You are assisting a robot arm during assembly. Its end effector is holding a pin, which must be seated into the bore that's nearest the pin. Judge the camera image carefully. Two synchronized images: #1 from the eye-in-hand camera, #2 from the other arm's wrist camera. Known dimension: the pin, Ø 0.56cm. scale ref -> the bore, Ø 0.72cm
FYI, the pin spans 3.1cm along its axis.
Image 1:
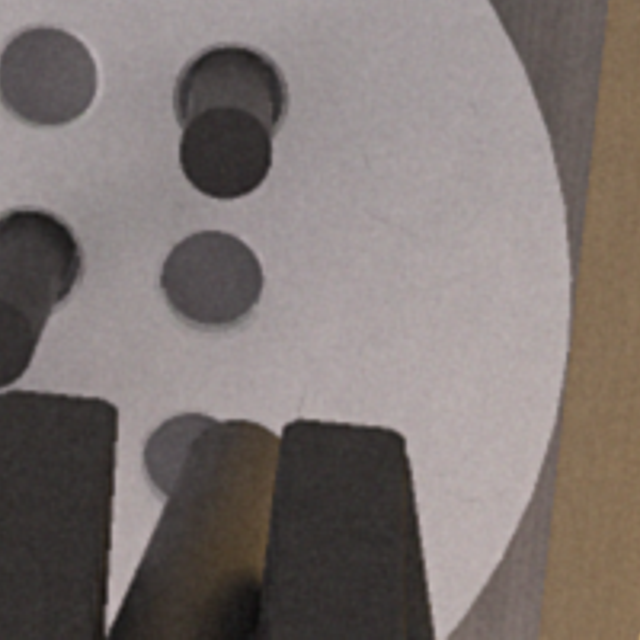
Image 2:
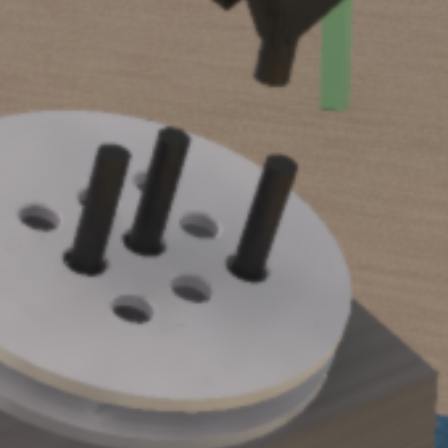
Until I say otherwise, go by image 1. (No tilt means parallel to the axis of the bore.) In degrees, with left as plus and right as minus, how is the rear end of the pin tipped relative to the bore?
+6°

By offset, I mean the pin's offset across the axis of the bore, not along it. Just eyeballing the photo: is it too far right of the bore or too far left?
It's too far right.
